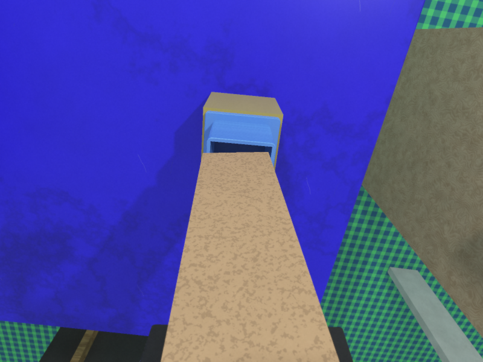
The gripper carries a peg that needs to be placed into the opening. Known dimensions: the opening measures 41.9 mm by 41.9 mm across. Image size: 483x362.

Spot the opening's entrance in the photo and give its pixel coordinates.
[238, 172]
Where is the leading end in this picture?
[236, 182]
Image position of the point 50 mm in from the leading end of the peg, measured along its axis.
[238, 224]
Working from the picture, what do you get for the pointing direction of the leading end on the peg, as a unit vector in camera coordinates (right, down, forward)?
[-0.04, -0.43, 0.90]
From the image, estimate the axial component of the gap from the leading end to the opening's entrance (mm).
14.0 mm
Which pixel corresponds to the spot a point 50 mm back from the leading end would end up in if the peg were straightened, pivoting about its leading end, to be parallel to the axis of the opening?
[234, 223]
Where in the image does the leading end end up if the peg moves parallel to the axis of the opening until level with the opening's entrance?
[236, 173]
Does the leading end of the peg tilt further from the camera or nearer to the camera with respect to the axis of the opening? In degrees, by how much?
nearer, 0.5°
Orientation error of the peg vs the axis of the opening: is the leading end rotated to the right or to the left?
left
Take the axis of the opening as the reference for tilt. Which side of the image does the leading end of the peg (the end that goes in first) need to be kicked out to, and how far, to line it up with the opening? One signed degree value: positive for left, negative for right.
-2.6°
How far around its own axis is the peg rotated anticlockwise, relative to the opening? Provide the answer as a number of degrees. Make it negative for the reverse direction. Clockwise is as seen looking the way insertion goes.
5.5
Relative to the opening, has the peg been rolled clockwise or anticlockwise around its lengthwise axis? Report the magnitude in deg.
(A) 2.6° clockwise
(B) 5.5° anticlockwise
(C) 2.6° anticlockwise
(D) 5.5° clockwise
B
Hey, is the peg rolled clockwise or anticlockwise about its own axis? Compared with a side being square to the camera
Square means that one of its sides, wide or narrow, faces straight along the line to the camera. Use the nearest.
clockwise
